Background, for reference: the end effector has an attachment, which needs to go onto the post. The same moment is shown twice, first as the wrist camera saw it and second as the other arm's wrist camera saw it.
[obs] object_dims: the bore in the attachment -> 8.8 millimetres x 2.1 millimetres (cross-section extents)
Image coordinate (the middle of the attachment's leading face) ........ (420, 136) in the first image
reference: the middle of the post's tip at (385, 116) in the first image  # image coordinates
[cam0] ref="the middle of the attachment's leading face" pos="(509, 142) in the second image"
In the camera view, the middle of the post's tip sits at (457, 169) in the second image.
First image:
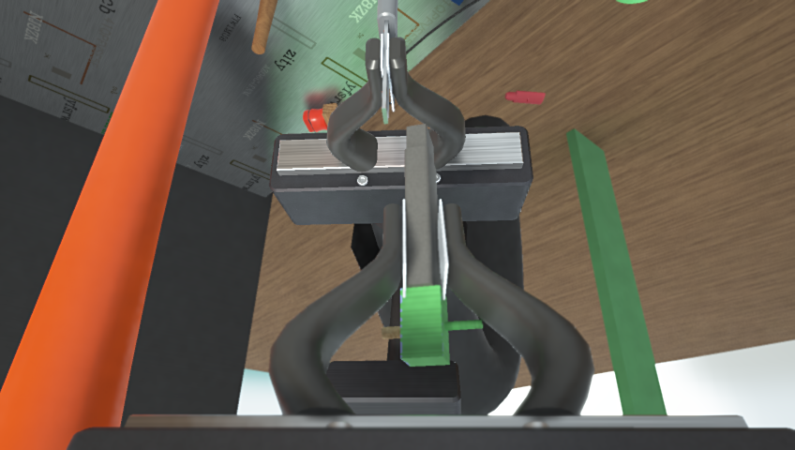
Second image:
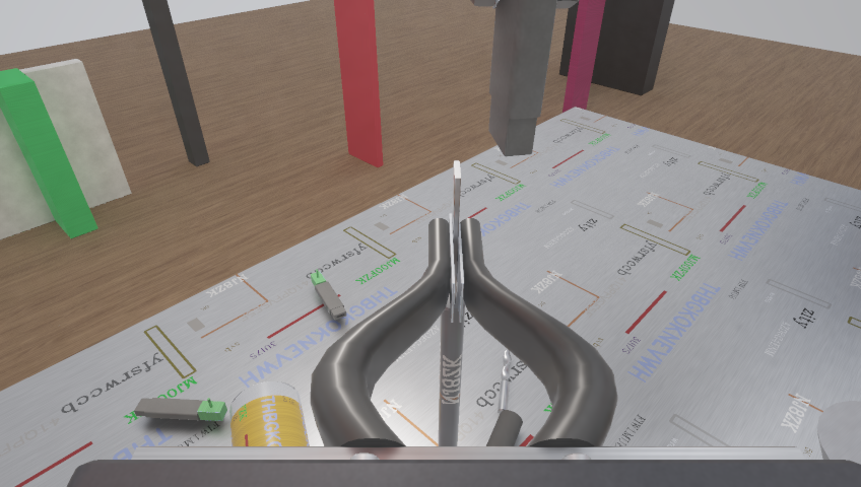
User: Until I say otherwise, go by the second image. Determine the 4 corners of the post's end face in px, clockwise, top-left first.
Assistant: (453, 161), (459, 161), (461, 178), (454, 178)

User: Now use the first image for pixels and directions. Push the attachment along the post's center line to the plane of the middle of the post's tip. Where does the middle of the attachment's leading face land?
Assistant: (420, 117)

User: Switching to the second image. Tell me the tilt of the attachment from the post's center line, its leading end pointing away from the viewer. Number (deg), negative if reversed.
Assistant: -0.1

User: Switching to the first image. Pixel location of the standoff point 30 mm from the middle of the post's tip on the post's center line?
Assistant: (382, 194)

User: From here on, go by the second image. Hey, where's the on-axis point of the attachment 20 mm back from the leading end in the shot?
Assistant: (519, 54)

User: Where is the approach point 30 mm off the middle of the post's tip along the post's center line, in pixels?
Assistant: (461, 41)

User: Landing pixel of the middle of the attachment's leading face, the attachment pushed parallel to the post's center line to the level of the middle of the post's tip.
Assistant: (506, 172)

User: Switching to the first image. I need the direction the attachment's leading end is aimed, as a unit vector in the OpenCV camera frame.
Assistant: [0.00, -0.89, 0.45]

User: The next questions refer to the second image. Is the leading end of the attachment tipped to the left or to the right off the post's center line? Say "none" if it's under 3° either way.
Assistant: none

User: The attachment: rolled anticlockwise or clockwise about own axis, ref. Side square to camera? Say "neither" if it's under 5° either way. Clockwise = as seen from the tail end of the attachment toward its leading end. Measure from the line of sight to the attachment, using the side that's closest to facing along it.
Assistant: anticlockwise

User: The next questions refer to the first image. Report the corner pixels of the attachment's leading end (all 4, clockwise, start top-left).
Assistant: (405, 126), (426, 122), (433, 147), (414, 149)

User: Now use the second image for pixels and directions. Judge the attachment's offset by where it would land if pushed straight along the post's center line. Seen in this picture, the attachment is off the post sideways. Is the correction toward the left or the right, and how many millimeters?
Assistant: Toward the left, 12 mm

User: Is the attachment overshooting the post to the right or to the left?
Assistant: right

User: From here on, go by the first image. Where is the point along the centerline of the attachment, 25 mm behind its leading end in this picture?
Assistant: (421, 203)

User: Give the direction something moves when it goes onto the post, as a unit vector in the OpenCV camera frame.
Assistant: [0.01, -0.89, 0.45]

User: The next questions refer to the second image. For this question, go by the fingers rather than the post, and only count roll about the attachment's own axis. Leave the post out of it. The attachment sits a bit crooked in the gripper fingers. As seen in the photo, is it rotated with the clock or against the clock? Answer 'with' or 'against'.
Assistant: against

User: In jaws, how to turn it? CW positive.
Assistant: +14.0°

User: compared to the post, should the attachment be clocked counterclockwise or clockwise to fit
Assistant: clockwise

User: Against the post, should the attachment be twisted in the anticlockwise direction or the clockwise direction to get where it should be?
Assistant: clockwise
